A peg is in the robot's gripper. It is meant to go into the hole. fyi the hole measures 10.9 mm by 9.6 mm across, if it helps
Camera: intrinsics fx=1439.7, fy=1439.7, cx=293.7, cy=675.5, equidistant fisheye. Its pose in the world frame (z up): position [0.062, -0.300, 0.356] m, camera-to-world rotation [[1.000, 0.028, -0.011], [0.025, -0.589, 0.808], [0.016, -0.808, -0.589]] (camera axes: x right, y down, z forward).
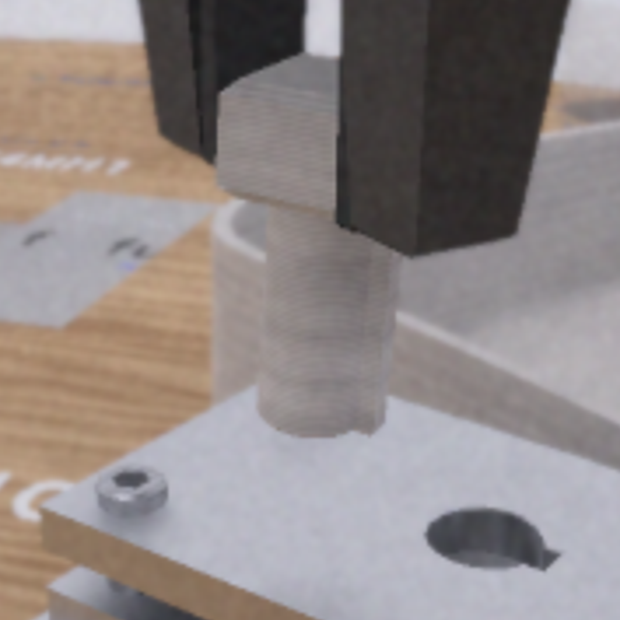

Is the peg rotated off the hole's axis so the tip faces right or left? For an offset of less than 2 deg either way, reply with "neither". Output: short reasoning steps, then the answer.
Tip at [311, 414]
20 mm back along its center line: [331, 162]
If it were straight, that would be at [317, 159]
The difference has a component of 14.6 px right
At about 14.42 px/mm, that's 14.6 / 14.42 = 1.0 mm
Its top leans asin(1.0 / 20) = 3° that way, so its tip points left
Answer: Left

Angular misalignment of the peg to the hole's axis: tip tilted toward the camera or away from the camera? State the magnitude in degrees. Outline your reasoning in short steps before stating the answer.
Tip at [311, 414]
20 mm back along its center line: [331, 162]
If it were straight, that would be at [317, 159]
The difference has a component of 2.5 px toward the camera
At about 3.91 px/mm, that's 2.5 / 3.91 = 0.6 mm
Its top leans asin(0.6 / 20) = 2° that way, so its tip points away from the camera
Answer: Away, 2 deg

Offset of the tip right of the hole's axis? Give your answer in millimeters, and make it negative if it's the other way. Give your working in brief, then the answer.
Tip at [311, 414], hole at [485, 536]
Gap along the axis ≈ 10.8 mm
Pushed straight in, it lands at [308, 536]
Its miss has a component of 176.8 px left
Scale that way ≈ 12.56 px/mm
Offset = 176.8 / 12.56 = 14.1 mm
Answer: -14.1

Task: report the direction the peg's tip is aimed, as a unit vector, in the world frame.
[-0.05, 0.04, -1.00]

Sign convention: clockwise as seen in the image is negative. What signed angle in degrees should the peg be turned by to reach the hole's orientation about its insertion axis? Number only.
-10

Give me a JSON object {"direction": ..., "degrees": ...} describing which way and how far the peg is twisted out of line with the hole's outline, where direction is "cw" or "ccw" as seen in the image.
{"direction": "ccw", "degrees": 10}

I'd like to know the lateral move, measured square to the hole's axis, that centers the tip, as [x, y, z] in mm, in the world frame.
[14.2, 0.9, 0.0]

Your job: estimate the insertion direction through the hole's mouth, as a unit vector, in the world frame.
[0.00, 0.00, -1.00]

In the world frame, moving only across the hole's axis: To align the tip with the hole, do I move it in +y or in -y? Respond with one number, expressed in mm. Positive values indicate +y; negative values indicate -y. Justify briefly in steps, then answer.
Move right ≈ 14.1 mm, along [1.00, -0.07, 0.00]
Move away from the camera ≈ 1.9 mm, along [0.07, 1.00, 0.00]
y: 14.1 × -0.07 + 1.9 × 1.0 = 0.9 mm
Answer: 0.9

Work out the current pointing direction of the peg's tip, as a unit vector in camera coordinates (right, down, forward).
[-0.06, 0.78, 0.62]
